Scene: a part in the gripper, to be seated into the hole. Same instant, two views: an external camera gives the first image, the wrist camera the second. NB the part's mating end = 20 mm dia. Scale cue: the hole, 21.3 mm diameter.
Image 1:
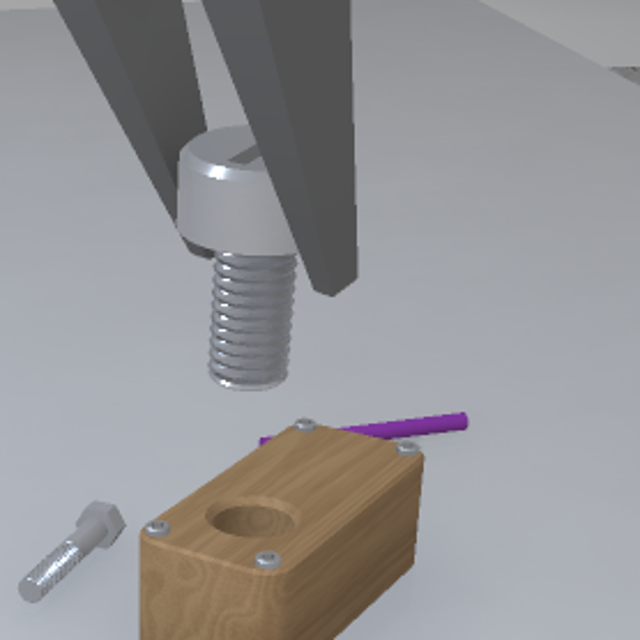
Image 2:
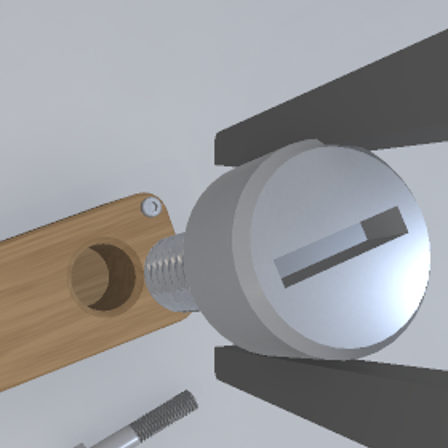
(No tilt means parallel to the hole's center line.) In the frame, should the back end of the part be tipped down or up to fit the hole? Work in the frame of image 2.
down

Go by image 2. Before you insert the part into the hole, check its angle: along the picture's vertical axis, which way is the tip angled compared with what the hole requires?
Down

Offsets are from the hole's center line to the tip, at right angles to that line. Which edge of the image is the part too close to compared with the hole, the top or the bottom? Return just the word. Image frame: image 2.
top

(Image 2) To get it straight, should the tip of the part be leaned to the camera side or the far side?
Lean it 2° to the far side.

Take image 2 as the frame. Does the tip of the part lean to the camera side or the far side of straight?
It leans to the camera side, by 2°.

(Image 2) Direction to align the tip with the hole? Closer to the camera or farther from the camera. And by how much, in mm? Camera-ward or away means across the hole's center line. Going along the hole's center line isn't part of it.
5.1 mm closer

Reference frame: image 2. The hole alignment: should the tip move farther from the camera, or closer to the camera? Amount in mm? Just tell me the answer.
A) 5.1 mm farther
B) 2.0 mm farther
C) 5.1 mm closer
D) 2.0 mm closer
C
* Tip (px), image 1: [247, 375]
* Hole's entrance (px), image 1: [253, 516]
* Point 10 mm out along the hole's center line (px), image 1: [255, 481]
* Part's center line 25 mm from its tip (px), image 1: [254, 280]
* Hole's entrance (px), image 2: [105, 277]
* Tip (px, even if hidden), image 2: [178, 273]
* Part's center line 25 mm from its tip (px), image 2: [233, 264]
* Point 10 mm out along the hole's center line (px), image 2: [116, 277]
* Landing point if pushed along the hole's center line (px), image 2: [121, 273]
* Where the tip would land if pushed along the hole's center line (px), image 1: [241, 522]

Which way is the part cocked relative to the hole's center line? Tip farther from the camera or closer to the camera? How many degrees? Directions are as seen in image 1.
5 degrees farther

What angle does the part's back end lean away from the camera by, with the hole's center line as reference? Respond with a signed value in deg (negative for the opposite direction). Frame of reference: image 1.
-5
